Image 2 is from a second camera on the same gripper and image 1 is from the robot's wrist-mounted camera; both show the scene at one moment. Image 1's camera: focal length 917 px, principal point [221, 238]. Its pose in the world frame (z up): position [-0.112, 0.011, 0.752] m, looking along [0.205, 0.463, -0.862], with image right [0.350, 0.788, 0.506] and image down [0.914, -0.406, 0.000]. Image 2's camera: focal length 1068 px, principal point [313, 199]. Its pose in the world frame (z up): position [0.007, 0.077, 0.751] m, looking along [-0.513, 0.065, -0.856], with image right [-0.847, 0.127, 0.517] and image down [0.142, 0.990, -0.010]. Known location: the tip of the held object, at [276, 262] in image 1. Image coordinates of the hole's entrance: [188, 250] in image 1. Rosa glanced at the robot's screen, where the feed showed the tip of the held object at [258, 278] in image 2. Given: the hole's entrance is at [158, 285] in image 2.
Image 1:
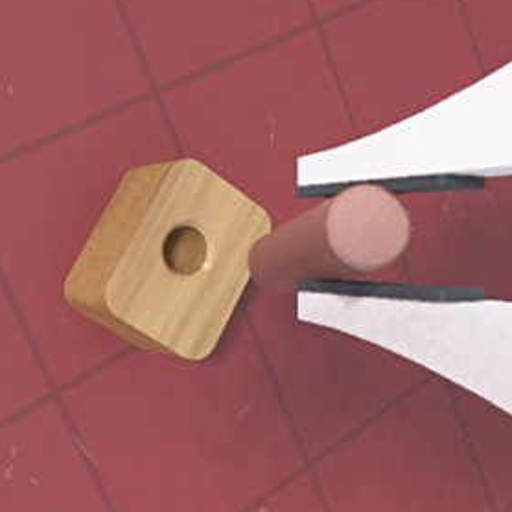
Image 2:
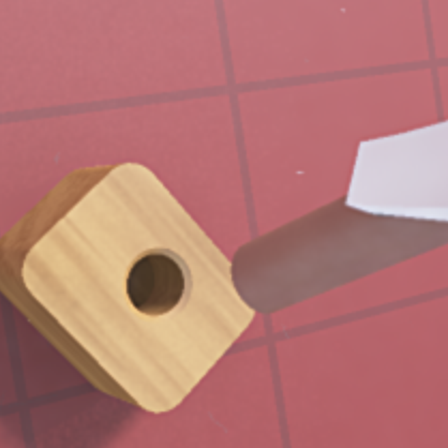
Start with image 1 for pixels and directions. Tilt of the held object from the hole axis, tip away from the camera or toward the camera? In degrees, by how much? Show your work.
If it were straight, the held object would be seen about 34° from end-on
It's seen about 14° from end-on
Its rear end leans 34 - 14 = 20° toward the camera, so its tip points away from the camera
=> away, 20°
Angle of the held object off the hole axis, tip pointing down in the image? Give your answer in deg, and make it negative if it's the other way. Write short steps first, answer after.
Tip at [276, 262]
50 mm back along its center line: [357, 231]
If it were straight, that would be at [470, 270]
The difference has a component of 34.5 px up in the image
At about 7.1 px/mm, that's 34.5 / 7.1 = 4.9 mm
Its rear end leans asin(4.9 / 50) = 6° that way, so its tip points down in the image
=> 6
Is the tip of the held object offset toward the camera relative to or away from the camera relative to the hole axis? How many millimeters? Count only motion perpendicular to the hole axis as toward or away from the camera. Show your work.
Image 1: tip at [276, 262], hole at [188, 250]
Image 2: tip at [258, 278], hole at [158, 285]
Let g be the gap along the axis, d the offset away from image 1's camera, and s the offset downward in image 1
s ≈ 1.9 mm
In image 1 it looks 16.9 mm out along the axis: 0.47 g + 0.88 d - 0.01 s = 16.9
In image 2 it looks -3.3 mm across the axis (down is positive): 0.99 d - 0.13 s = -3.3
Solving: g = 41.8 mm, d = -3.1 mm
=> toward, 3.1 mm
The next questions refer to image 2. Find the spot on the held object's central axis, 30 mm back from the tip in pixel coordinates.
[396, 217]
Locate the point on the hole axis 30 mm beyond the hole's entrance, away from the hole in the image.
[230, 296]
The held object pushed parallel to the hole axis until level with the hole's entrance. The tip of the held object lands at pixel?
[153, 266]
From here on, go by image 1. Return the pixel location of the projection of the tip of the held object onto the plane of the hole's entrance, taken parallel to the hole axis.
[176, 258]
